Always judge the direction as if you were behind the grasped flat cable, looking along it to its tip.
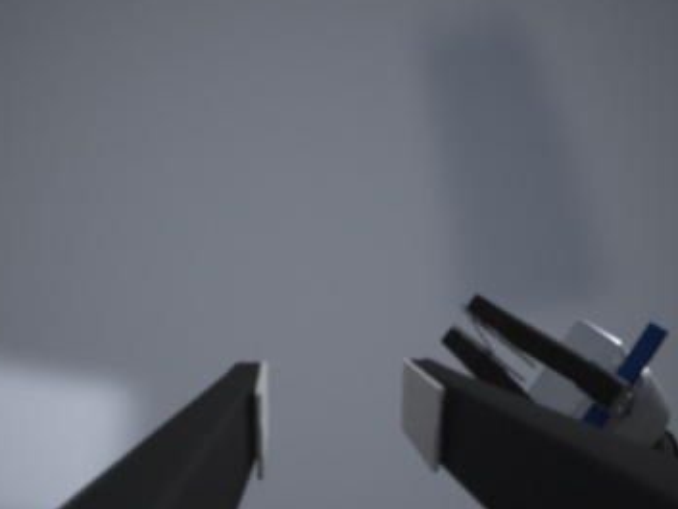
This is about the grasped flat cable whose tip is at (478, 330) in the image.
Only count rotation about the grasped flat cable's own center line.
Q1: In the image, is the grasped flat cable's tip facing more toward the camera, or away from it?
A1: toward

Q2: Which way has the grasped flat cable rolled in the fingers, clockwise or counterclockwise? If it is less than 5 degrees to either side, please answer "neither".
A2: counterclockwise
